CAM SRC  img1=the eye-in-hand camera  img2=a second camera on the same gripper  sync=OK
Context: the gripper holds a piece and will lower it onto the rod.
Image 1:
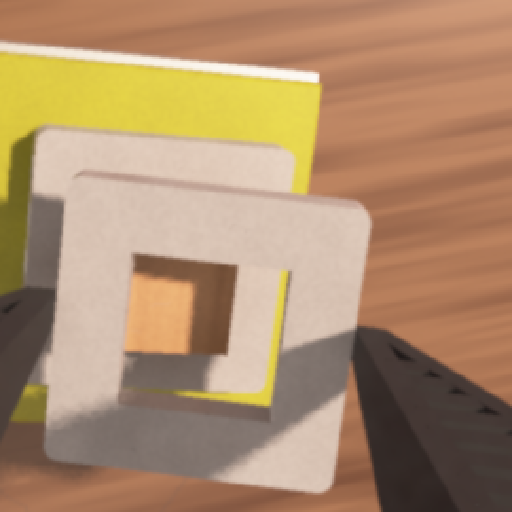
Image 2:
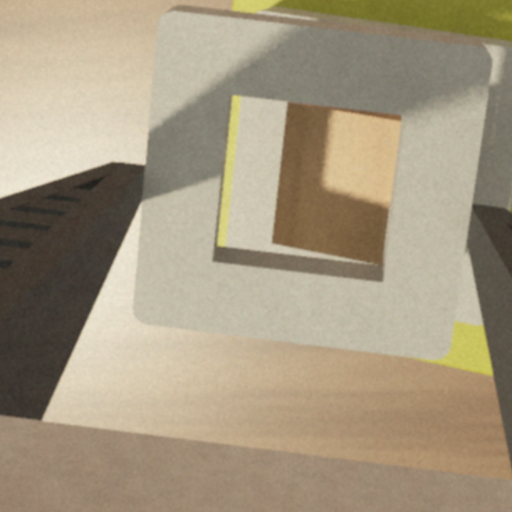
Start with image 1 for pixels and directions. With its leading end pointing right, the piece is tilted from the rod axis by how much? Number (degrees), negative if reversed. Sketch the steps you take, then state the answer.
Leading end at [203, 325]
10 mm back along its center line: [201, 346]
If it were straight, that would be at [218, 347]
The difference has a component of 16.8 px left
At about 7.27 px/mm, that's 16.8 / 7.27 = 2.3 mm
Its back end leans asin(2.3 / 10) = 13° that way, so its leading end points right
Final answer: 13

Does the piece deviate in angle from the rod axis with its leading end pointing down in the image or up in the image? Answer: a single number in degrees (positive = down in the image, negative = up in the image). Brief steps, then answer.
Leading end at [203, 325]
10 mm back along its center line: [201, 346]
If it were straight, that would be at [218, 347]
The difference has a component of 1.6 px up in the image
At about 7.04 px/mm, that's 1.6 / 7.04 = 0.2 mm
Its back end leans asin(0.2 / 10) = 1° that way, so its leading end points down in the image
Final answer: 1

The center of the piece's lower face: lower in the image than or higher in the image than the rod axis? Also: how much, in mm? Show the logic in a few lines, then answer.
Leading end at [203, 325], rod at [169, 287]
Gap along the axis ≈ 8.9 mm
Pushed straight on, it lands at [192, 307]
Its miss has a component of 21.6 px down in the image
Scale that way ≈ 6.39 px/mm
Offset = 21.6 / 6.39 = 3.4 mm
Final answer: Lower, 3.4 mm

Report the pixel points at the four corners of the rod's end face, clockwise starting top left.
[107, 215], [243, 224], [227, 355], [94, 349]

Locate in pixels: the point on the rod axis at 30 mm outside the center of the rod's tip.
[209, 351]

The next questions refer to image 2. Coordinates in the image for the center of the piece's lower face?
[308, 176]

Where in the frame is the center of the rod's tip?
[350, 187]

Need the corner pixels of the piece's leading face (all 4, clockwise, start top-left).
[166, 2], [489, 39], [444, 341], [139, 304]

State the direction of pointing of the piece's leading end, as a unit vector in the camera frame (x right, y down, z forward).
[0.06, -0.21, 0.98]

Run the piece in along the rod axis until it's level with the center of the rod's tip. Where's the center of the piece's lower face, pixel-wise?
[325, 161]

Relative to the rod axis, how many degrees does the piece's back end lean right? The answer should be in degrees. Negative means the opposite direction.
13

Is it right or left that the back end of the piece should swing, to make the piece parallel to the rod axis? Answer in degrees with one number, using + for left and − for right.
13
